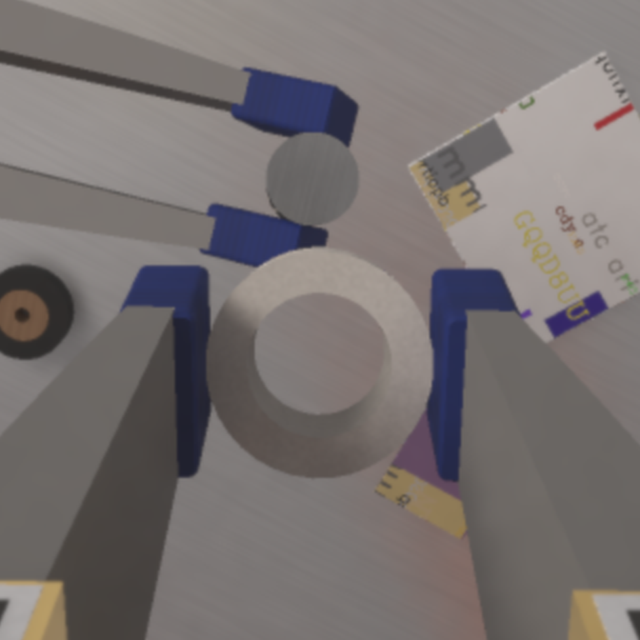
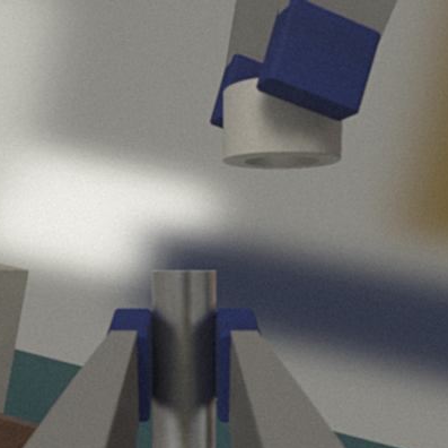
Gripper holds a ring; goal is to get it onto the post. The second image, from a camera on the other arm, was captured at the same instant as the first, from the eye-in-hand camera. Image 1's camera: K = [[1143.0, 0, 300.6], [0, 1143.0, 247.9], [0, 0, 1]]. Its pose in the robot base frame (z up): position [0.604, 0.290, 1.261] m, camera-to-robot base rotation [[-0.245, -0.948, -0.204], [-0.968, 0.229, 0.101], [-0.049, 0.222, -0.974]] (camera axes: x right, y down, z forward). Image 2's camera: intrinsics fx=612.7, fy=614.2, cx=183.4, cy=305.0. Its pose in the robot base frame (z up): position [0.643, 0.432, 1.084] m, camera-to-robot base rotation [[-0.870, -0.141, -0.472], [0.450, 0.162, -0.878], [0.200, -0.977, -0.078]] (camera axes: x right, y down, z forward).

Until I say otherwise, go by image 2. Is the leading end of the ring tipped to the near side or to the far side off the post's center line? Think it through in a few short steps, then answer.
If it were straight, the ring would be seen about 99° from end-on
It's seen about 98° from end-on
Its back end leans 99 - 98 = 1° to the near side, so its leading end points to the far side
Answer: Far side

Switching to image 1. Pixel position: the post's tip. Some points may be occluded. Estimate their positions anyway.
(312, 179)

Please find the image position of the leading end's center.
(319, 349)

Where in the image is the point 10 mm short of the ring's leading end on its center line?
(319, 358)

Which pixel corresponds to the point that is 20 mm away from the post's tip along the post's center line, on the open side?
(316, 175)

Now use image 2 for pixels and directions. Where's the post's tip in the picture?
(183, 270)

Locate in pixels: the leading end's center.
(281, 161)

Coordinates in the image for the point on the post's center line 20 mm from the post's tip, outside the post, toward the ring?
(183, 184)

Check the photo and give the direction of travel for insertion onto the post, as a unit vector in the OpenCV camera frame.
[0.00, 1.00, 0.06]

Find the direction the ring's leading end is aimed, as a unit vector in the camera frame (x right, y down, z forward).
[-0.01, 1.00, 0.09]

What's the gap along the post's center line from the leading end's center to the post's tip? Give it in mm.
26.1 mm

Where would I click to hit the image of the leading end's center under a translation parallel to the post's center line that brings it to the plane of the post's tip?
(280, 270)

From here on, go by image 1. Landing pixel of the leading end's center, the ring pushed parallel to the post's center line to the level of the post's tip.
(314, 329)
